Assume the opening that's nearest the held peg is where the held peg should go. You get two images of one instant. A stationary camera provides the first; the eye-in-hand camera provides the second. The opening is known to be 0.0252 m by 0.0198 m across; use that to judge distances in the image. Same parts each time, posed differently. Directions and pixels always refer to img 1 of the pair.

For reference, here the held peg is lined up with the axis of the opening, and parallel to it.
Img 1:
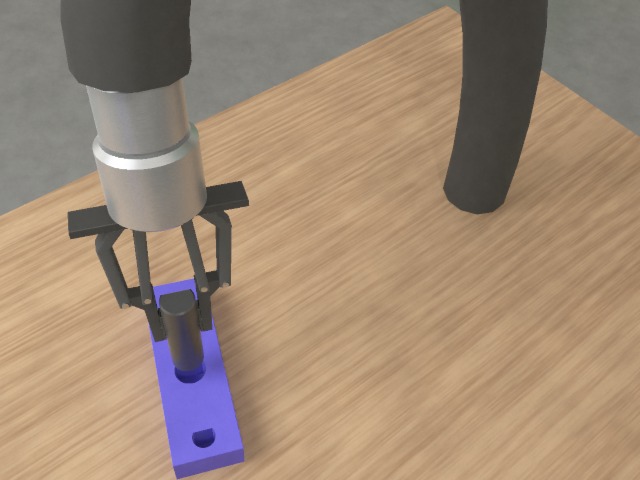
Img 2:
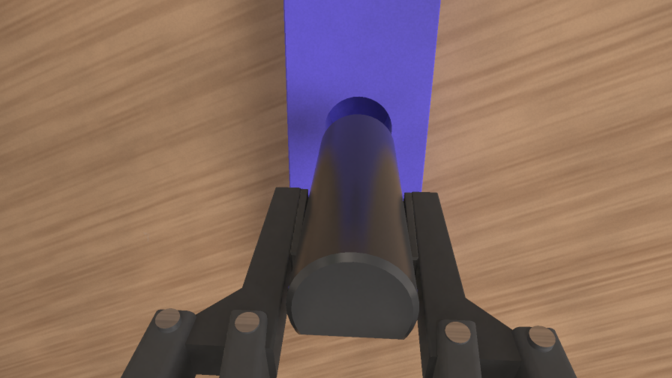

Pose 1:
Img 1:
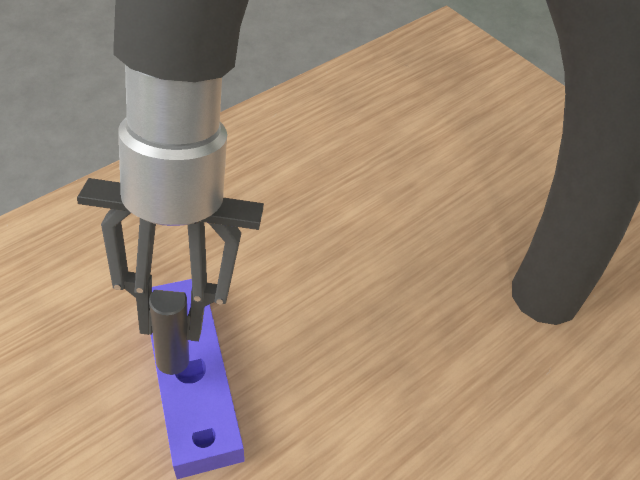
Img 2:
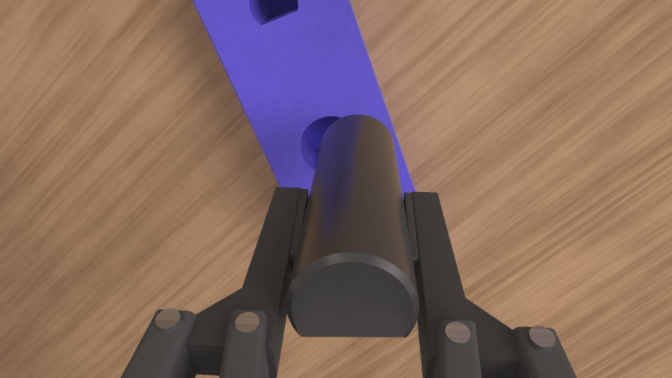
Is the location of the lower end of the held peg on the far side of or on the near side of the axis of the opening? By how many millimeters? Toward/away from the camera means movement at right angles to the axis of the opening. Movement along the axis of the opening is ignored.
5.9 mm to the near side
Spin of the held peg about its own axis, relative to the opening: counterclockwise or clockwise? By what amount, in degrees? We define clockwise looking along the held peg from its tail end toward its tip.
18.4° clockwise
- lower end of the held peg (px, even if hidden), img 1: (172, 360)
